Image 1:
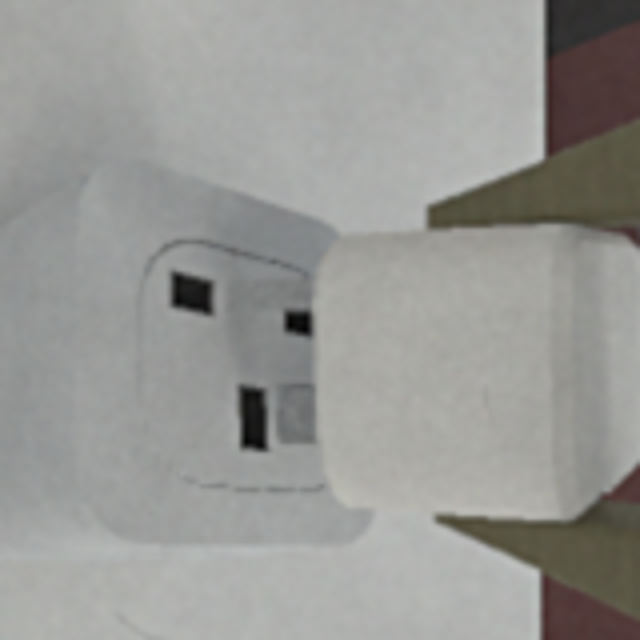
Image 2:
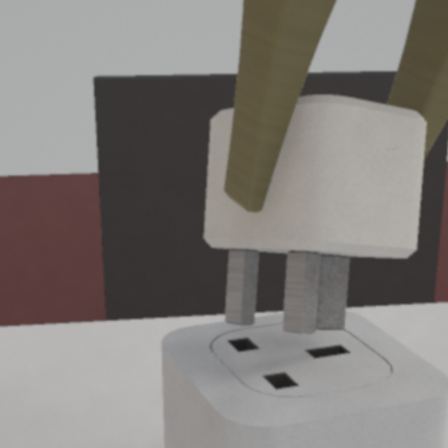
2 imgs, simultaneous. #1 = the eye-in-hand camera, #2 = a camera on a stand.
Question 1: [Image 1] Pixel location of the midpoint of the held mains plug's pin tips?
(281, 361)
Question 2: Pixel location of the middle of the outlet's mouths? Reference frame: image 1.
(251, 368)
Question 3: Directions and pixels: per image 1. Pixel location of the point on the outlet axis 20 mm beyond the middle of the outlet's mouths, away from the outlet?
(349, 339)
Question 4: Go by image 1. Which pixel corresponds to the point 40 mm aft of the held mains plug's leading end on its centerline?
(551, 363)
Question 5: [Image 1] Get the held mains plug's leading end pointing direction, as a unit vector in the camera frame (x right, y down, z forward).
[-0.94, 0.03, 0.35]
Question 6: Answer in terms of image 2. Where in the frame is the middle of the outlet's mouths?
(298, 356)
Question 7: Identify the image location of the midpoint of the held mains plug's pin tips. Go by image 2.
(300, 329)
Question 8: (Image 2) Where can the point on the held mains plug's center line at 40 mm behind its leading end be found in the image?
(313, 152)
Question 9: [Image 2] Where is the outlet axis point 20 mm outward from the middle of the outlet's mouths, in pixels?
(301, 273)
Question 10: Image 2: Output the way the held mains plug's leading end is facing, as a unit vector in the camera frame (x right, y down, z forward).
[-0.06, 0.99, 0.10]
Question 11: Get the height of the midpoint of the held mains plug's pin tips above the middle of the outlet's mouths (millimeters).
7 mm
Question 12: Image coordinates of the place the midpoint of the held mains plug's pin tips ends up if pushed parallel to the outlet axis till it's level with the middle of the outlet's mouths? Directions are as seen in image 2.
(300, 356)
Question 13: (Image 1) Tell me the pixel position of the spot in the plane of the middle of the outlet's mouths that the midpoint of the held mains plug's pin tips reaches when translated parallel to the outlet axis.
(251, 370)
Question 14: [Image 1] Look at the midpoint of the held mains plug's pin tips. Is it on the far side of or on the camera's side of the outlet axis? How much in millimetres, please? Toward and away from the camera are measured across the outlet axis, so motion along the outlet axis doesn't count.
0 mm
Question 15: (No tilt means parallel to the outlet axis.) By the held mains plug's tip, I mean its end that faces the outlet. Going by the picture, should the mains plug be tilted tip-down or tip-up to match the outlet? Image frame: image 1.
tip-down
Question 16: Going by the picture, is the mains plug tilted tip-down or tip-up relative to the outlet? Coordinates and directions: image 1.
tip-up
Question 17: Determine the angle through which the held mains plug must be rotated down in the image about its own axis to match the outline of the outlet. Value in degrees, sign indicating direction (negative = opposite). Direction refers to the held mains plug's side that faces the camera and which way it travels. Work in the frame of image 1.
-13
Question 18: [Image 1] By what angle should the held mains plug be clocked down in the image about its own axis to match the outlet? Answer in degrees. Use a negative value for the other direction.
-13
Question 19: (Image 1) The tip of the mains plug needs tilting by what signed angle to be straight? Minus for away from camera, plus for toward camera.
-12°
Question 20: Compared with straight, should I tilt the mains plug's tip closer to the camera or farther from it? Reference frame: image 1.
Farther from the camera.
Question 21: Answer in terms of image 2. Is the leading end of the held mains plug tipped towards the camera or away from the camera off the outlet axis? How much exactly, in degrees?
Towards, 18°
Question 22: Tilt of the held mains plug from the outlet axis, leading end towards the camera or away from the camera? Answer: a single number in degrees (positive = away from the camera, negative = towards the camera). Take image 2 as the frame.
-18
